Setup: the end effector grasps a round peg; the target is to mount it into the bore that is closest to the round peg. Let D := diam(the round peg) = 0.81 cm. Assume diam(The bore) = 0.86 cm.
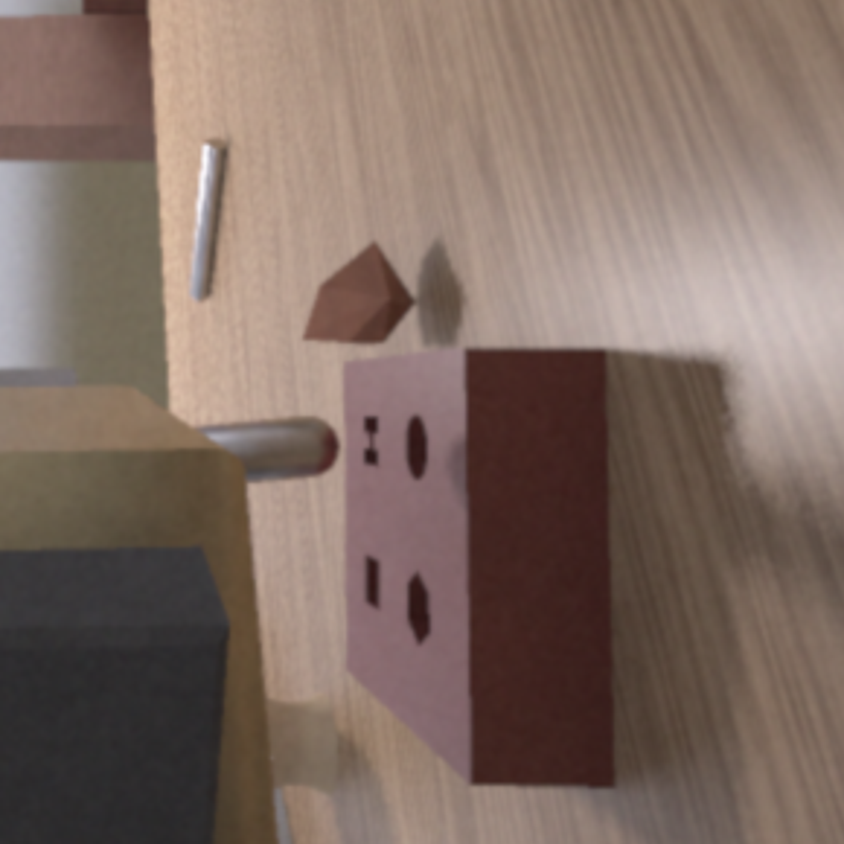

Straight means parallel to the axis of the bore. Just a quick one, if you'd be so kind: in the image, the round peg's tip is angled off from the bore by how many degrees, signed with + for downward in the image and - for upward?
-6°
